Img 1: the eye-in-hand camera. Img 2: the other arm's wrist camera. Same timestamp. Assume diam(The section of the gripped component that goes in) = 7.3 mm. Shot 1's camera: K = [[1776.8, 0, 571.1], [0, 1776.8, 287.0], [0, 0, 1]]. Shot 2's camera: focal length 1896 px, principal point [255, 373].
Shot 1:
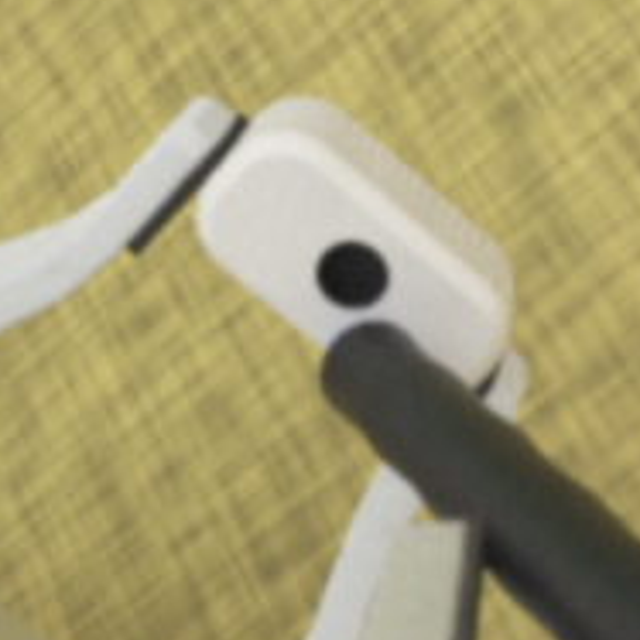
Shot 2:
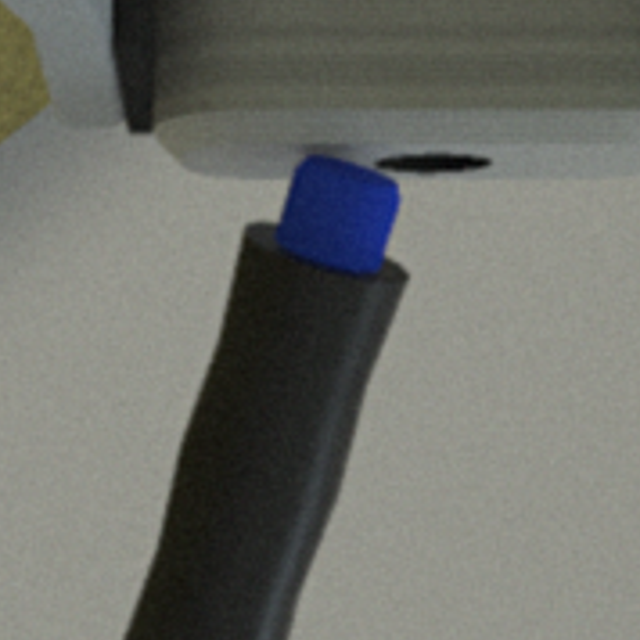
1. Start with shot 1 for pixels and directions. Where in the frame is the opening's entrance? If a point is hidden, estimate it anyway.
[352, 275]
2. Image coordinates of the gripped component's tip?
[353, 354]
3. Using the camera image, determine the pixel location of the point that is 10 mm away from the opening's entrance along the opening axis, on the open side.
[340, 310]
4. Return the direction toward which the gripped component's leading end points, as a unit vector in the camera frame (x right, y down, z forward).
[-0.43, -0.27, 0.86]
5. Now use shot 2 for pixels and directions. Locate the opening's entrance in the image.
[432, 163]
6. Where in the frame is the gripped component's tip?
[352, 170]
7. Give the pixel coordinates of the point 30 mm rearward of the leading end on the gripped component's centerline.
[225, 580]
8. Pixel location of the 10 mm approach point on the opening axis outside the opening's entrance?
[433, 309]
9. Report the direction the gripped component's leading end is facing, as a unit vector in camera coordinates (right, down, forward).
[0.28, -0.92, -0.28]
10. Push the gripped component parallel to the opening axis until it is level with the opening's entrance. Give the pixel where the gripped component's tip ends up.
[352, 147]
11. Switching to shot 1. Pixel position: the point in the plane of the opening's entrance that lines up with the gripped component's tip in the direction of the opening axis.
[355, 348]
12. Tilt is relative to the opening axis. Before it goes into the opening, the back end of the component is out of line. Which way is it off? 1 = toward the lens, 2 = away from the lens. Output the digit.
1
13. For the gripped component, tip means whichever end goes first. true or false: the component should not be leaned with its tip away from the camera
true
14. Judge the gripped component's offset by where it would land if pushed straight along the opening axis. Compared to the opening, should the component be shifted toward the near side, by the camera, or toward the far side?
Toward the near side, 8 mm.
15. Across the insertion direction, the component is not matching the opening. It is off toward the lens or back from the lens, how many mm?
Back from the lens, 8 mm.
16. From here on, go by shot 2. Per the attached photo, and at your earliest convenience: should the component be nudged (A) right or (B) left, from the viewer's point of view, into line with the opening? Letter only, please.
A
